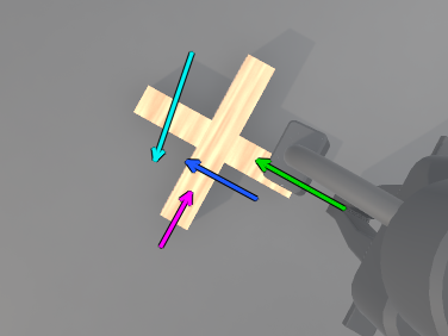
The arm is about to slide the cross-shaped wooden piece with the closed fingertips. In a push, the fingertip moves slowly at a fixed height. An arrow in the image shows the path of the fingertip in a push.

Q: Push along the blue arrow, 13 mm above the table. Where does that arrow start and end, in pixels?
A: From (255, 198) to (187, 161)

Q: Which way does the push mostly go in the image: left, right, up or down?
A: left

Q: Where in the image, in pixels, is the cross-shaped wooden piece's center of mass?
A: (217, 141)

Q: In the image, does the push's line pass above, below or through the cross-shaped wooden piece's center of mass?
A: Below it

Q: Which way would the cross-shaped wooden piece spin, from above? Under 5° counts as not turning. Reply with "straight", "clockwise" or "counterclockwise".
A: clockwise
